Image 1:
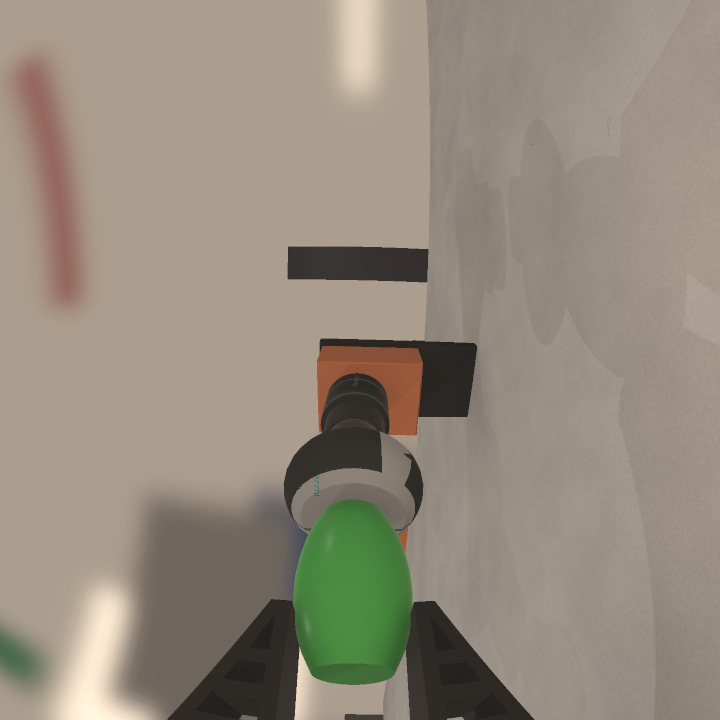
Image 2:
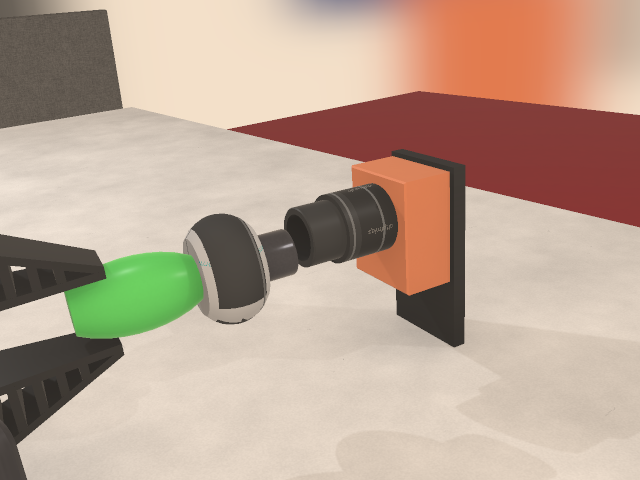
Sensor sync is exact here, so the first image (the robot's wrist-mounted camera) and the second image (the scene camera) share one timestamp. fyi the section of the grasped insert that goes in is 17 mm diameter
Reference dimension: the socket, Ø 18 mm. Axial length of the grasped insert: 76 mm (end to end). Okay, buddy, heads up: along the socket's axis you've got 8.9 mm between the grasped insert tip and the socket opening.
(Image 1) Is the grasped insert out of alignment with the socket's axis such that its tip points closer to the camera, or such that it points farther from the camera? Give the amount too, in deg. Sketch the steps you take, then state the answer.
Tip at (353, 439)
50 mm back along its center line: (353, 569)
If it were straight, that would be at (343, 556)
The difference has a component of 12.3 px farther from the camera
At about 2.68 px/mm, that's 12.3 / 2.68 = 4.6 mm
Its rear end leans asin(4.6 / 50) = 5° that way, so its tip points closer to the camera
Answer: 5 deg closer

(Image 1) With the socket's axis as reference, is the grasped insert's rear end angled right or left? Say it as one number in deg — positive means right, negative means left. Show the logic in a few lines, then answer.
Tip at (353, 439)
50 mm back along its center line: (353, 569)
If it were straight, that would be at (343, 556)
The difference has a component of 10.9 px right
At about 4.47 px/mm, that's 10.9 / 4.47 = 2.4 mm
Its rear end leans asin(2.4 / 50) = 3° that way, so its tip points left
Answer: 3

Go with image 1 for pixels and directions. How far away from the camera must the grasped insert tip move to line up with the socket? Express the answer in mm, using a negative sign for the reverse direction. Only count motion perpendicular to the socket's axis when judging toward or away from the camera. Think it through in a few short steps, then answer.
Image 1: tip at (353, 439), socket at (353, 445)
Image 2: tip at (288, 251), socket at (298, 237)
Let g be the gap along the axis, d the offset away from image 1's camera, and s the offset to the right in image 1
s ≈ 0.0 mm
In image 1 it looks -2.3 mm out along the axis: 0.55 g + 0.84 d = -2.3
In image 2 it looks 4.6 mm out along the axis: 0.9 g + 0.4 d + 0.2 s = 4.6
Solving: g = 8.9 mm, d = -8.6 mm
Answer: 8.6
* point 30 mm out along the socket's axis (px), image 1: (348, 501)
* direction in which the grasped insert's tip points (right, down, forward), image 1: [-0.01, -0.43, 0.90]
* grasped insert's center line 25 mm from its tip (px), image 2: (222, 269)
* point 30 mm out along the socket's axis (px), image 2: (224, 257)
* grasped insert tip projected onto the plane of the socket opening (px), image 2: (310, 245)
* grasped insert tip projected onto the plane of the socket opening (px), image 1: (355, 425)

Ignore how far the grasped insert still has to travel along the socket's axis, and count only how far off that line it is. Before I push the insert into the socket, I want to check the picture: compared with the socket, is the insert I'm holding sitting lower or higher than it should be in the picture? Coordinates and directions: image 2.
lower
